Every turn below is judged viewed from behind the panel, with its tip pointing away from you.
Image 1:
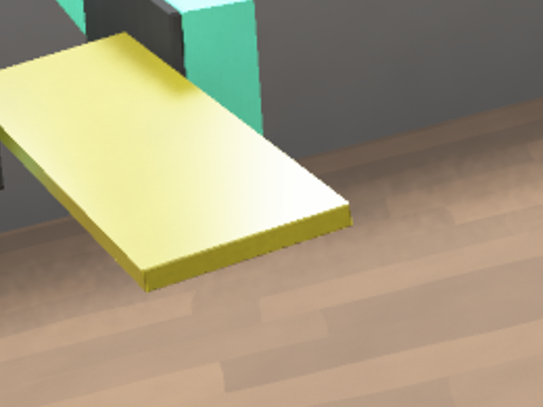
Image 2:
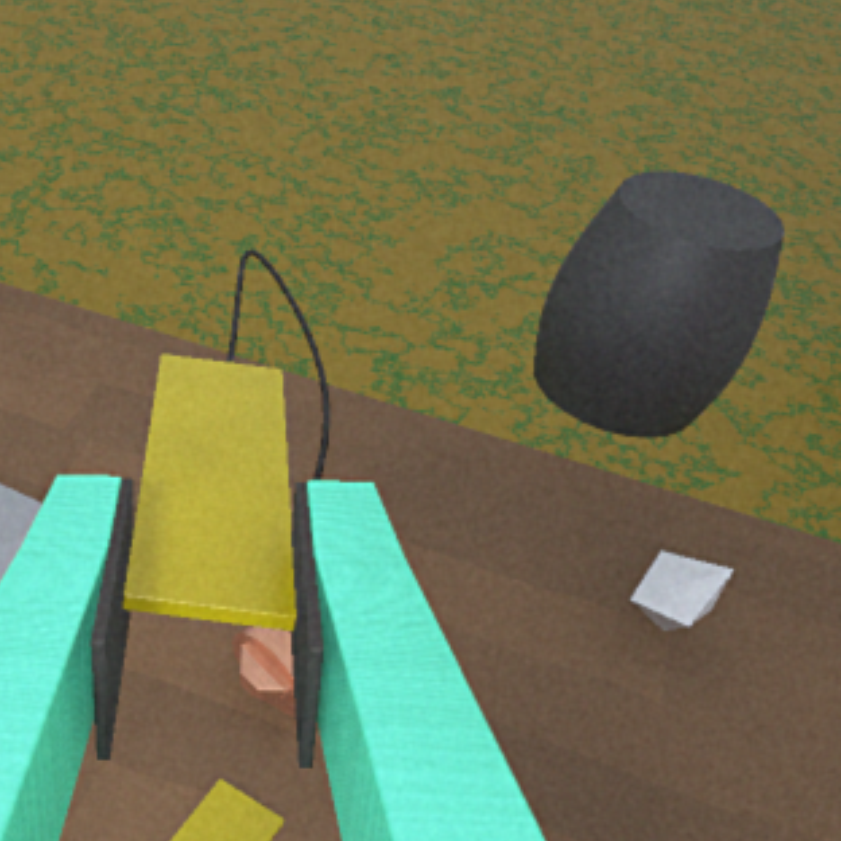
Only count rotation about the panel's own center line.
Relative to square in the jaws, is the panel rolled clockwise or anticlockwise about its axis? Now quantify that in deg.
Clockwise, 7 degrees
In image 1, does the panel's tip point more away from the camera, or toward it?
Toward
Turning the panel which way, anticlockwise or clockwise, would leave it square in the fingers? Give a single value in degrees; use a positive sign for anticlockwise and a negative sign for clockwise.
7
